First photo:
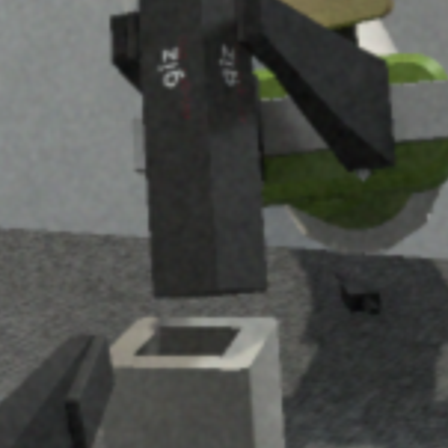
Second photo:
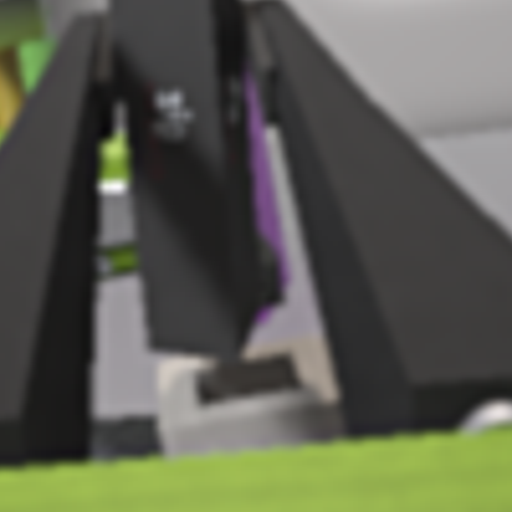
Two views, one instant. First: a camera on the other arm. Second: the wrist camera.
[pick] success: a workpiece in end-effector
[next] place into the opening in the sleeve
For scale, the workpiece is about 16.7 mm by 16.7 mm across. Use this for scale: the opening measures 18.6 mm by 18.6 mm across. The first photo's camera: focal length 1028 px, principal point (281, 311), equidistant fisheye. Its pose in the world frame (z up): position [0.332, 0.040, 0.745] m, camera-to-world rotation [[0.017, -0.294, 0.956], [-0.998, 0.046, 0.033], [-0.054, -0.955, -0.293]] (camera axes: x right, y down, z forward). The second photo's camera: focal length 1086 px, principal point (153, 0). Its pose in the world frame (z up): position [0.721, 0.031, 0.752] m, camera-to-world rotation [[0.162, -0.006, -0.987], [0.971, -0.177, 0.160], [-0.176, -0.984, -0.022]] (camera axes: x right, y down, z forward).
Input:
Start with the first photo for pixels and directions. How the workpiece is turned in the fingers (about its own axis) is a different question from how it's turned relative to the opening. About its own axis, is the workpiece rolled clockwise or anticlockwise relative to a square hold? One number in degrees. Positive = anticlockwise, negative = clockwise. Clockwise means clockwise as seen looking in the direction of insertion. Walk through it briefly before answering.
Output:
Across its tip, its midline runs from (181, 298) to (242, 292)
Square in the fingers, that would run from (174, 298) to (248, 292)
So it's rolled about 20° clockwise
Answer: -20
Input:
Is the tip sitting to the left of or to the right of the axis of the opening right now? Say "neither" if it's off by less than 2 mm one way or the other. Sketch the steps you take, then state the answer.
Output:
Tip at (211, 295), opening at (189, 340)
Gap along the axis ≈ 9.7 mm
Pushed straight in, it lands at (214, 340)
Its miss has a component of 25.3 px to the right
Scale that way ≈ 4.86 px/mm
Offset = 25.3 / 4.86 = 5.2 mm
Answer: right
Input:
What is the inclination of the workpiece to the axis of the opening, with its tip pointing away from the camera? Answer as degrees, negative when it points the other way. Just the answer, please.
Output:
-18
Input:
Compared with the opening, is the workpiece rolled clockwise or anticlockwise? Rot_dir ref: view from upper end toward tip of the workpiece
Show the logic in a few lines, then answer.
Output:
Across its tip, its midline runs from (181, 298) to (242, 292)
Matched to the opening, that would run from (174, 298) to (249, 292)
So it's rolled about 22° clockwise
Answer: clockwise
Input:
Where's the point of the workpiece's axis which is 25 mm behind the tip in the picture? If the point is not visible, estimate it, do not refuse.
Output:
(203, 173)
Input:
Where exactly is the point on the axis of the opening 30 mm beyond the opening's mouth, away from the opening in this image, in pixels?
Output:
(177, 197)
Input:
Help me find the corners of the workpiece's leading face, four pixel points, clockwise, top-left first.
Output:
(156, 298), (218, 292), (265, 291), (204, 297)
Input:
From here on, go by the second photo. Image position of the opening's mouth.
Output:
(246, 378)
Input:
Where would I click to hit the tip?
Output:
(207, 330)
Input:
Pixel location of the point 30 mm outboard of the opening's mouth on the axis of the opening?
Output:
(216, 213)
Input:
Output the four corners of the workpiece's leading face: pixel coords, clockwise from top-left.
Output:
(179, 299), (261, 310), (238, 365), (150, 352)
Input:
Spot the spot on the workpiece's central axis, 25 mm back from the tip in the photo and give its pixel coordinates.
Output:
(195, 207)
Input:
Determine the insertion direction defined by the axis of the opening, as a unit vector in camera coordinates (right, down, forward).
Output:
[0.18, 0.98, 0.02]
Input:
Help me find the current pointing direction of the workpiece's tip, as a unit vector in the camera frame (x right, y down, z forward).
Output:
[0.09, 0.94, 0.32]
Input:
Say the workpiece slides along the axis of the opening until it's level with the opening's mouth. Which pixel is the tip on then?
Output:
(216, 384)
